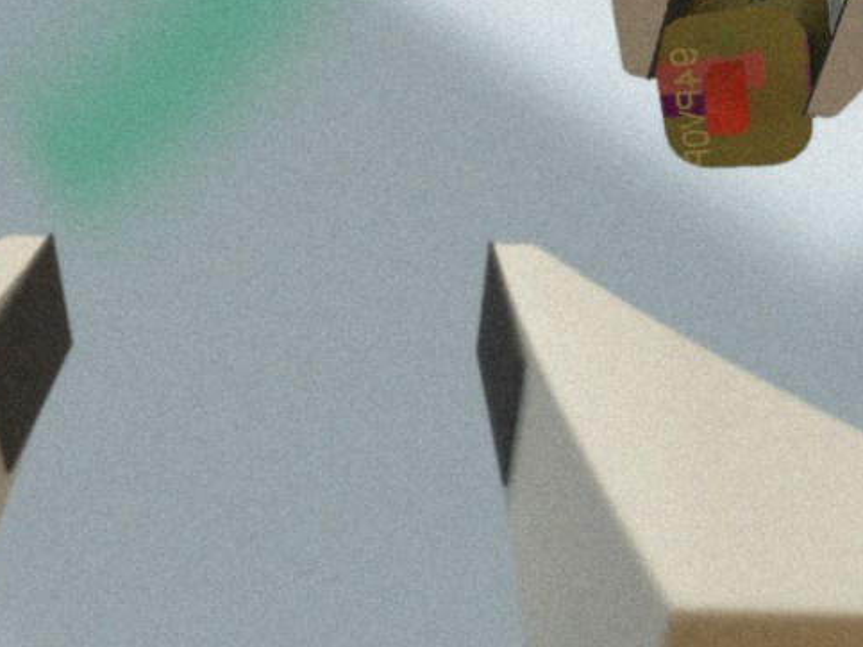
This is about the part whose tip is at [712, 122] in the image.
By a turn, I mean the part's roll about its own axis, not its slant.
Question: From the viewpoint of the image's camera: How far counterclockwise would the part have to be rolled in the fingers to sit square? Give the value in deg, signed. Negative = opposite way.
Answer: -19.6
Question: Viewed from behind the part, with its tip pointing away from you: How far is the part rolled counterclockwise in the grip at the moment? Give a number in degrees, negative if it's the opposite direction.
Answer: -19.6
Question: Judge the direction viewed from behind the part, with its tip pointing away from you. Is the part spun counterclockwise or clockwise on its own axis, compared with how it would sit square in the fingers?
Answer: Clockwise
